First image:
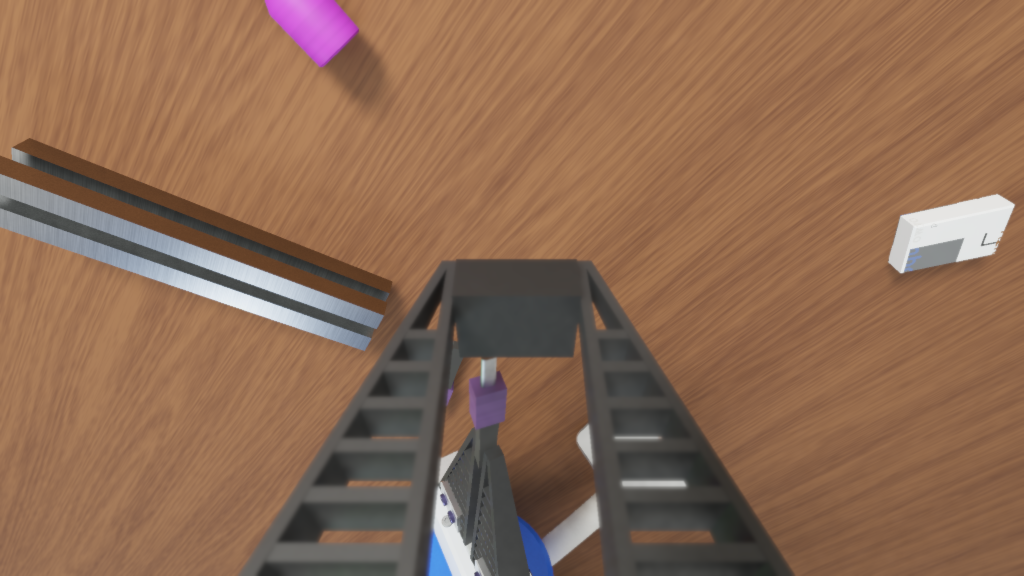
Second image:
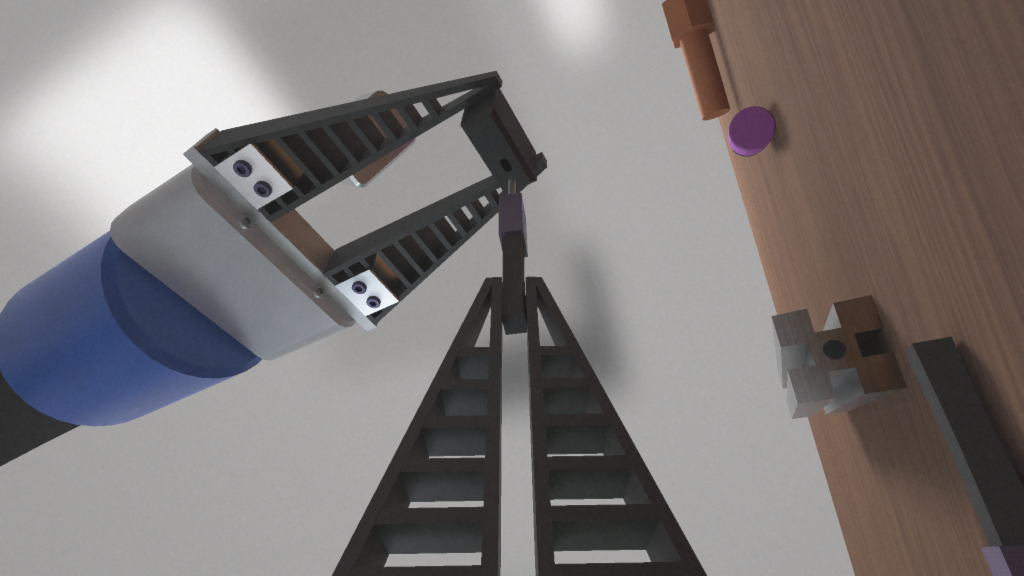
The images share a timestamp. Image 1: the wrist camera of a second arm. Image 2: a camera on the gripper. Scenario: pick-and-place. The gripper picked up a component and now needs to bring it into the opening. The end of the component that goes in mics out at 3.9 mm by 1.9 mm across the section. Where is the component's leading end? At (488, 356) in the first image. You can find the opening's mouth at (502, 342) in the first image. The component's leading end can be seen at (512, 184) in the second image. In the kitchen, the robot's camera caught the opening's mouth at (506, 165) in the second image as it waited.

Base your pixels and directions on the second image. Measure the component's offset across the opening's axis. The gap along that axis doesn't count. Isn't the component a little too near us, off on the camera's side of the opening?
No
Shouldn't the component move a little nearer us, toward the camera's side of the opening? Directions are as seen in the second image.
Yes
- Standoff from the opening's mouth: 6 mm
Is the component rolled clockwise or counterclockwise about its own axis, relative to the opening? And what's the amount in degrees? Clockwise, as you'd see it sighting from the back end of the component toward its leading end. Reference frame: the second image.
20.5° clockwise
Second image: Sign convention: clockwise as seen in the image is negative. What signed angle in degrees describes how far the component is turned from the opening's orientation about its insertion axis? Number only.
-20.5
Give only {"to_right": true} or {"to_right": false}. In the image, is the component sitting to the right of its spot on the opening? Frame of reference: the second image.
{"to_right": true}
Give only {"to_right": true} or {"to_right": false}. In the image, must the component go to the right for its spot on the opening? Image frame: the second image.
{"to_right": false}
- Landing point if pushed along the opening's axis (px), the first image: (487, 340)
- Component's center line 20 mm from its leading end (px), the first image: (487, 402)
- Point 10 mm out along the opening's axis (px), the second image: (504, 182)
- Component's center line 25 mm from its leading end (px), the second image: (513, 239)
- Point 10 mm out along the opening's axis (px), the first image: (503, 367)
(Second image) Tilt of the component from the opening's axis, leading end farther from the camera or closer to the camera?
Closer
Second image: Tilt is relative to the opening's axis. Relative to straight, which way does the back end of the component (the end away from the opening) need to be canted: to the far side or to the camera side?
Camera side
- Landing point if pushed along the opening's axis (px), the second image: (512, 174)
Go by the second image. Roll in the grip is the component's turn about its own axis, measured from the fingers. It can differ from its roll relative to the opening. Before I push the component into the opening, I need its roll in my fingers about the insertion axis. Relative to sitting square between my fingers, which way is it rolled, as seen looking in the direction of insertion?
Counterclockwise
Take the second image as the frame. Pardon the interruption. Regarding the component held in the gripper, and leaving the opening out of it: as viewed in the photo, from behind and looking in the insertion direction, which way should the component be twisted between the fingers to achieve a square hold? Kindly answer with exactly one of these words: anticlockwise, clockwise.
clockwise
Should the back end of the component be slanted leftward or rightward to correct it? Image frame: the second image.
It should be slanted leftward.
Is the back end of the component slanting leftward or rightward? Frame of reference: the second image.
It slants rightward.
